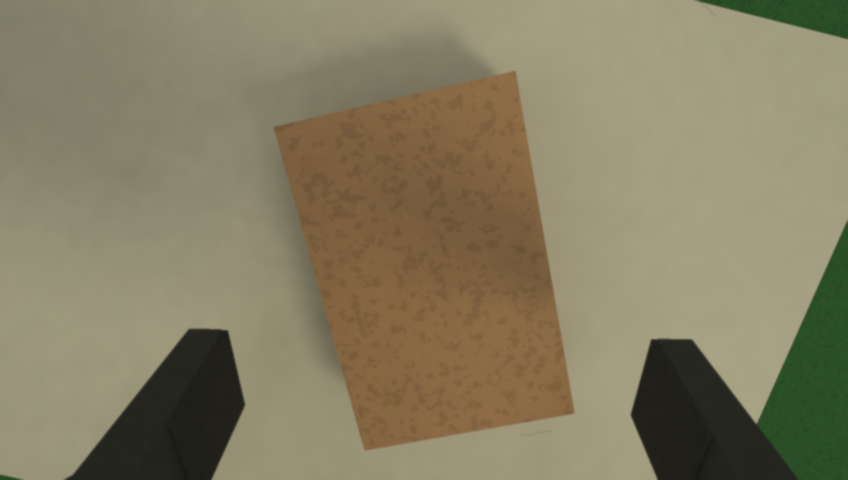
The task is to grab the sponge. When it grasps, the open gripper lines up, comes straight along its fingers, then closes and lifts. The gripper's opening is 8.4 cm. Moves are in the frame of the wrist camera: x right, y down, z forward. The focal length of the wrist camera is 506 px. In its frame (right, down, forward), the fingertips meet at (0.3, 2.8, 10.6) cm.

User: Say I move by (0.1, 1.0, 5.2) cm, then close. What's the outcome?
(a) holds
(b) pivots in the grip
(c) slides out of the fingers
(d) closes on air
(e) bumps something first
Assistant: a

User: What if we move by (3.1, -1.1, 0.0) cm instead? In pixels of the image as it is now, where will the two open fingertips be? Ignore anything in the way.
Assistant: (382, 318) and (787, 327)

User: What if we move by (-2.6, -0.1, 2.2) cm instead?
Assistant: (168, 343) and (500, 351)
